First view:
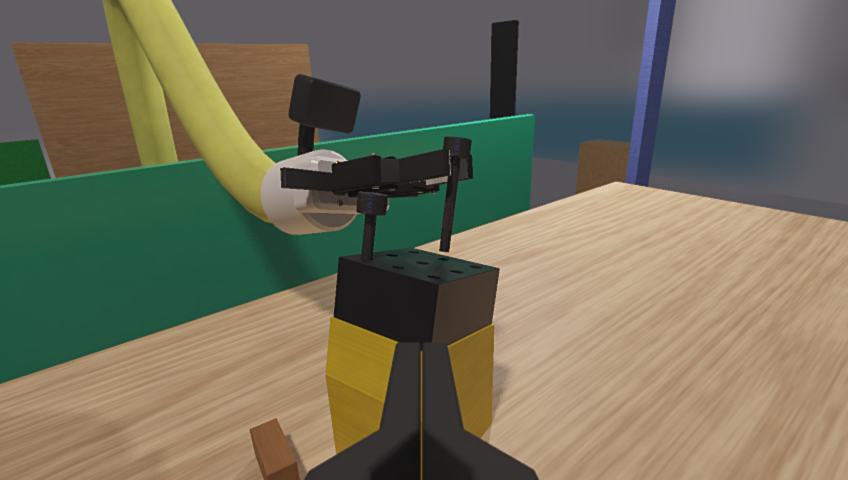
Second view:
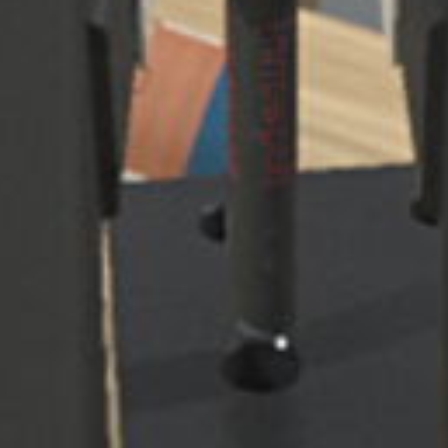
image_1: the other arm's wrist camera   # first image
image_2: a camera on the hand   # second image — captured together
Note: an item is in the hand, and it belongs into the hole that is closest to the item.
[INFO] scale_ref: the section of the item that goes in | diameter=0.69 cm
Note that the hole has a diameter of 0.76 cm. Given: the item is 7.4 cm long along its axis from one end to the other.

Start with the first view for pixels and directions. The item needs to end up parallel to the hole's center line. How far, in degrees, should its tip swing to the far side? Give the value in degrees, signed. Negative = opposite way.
0
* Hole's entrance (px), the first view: [443, 259]
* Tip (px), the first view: [444, 251]
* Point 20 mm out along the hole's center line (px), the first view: [446, 229]
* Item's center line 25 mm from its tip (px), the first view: [448, 213]
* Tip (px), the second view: [262, 315]
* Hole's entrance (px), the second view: [261, 363]
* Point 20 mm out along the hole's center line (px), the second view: [261, 177]
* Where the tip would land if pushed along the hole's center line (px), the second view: [262, 363]
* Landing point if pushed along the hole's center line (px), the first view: [443, 259]
